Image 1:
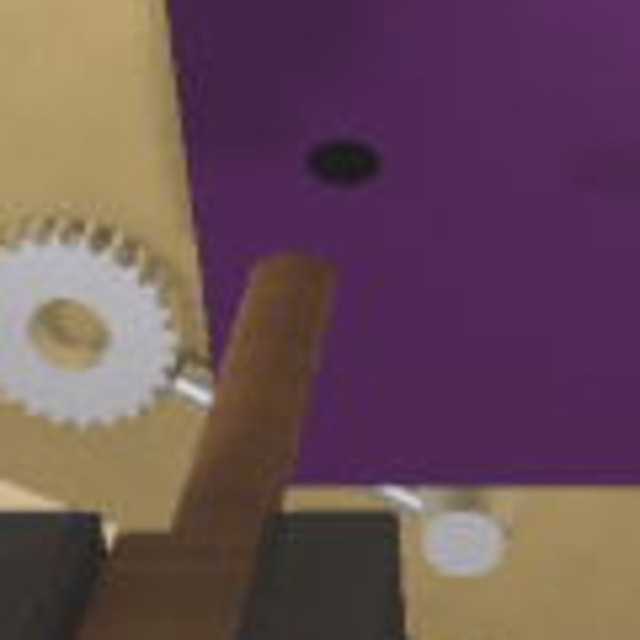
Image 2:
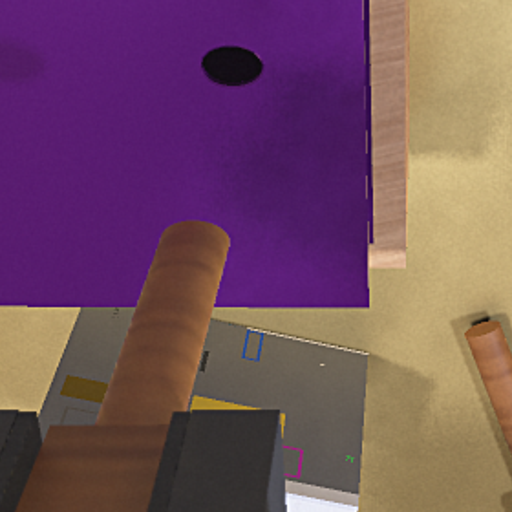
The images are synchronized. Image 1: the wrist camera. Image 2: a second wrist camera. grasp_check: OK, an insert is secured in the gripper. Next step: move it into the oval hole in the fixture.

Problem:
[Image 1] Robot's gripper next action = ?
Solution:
Shift the insert 1.8 mm to the right and 5.5 mm further from the camera. Then push it straight in.
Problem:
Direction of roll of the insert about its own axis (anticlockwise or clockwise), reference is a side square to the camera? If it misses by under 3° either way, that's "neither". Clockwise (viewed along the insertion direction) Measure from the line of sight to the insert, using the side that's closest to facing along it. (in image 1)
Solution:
Anticlockwise
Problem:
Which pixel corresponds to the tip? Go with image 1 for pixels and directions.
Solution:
(293, 277)
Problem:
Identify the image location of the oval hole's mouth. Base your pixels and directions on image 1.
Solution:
(343, 163)
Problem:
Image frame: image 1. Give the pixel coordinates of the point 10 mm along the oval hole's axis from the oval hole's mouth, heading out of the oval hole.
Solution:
(333, 198)
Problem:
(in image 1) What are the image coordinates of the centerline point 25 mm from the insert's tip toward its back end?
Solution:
(255, 415)
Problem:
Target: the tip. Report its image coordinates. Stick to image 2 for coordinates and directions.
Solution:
(195, 241)
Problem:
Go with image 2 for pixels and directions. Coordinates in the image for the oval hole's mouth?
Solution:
(231, 67)
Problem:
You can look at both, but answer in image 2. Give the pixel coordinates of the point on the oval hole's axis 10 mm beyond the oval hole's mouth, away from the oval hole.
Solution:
(223, 93)
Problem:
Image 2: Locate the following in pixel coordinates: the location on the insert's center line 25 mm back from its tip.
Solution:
(163, 344)
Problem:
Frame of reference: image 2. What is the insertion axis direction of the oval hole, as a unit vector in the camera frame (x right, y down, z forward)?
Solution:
[0.00, -0.57, 0.82]
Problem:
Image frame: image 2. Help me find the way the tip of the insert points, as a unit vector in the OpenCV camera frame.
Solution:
[0.00, -0.54, 0.84]
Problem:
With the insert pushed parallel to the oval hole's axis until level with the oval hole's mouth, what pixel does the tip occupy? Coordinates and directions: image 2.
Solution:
(233, 106)
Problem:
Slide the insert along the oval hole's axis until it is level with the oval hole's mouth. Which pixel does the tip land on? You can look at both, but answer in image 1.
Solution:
(341, 116)
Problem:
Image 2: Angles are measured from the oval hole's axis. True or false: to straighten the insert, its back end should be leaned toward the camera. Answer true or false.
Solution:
false
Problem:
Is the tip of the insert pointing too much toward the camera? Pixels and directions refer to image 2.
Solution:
No
